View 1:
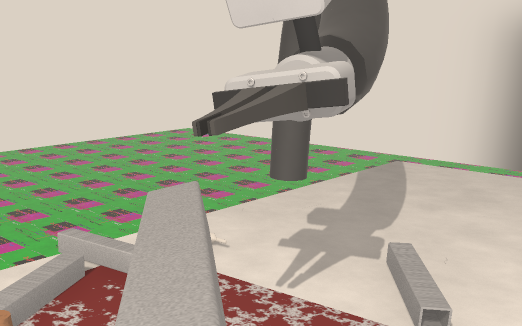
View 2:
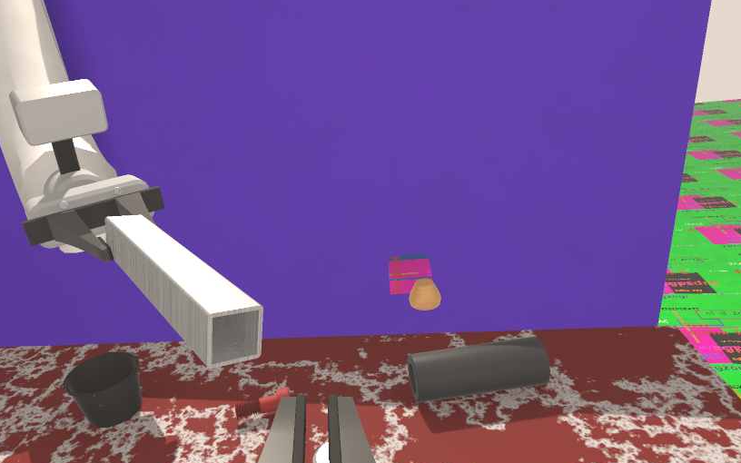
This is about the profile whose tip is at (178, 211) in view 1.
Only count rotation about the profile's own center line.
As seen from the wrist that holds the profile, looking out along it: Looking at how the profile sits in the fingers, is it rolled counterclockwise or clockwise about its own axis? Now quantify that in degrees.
counterclockwise, 13 deg
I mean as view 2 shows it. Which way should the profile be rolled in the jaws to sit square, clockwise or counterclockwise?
counterclockwise
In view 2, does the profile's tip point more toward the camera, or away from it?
toward
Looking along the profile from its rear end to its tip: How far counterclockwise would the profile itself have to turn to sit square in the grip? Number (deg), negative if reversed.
-13
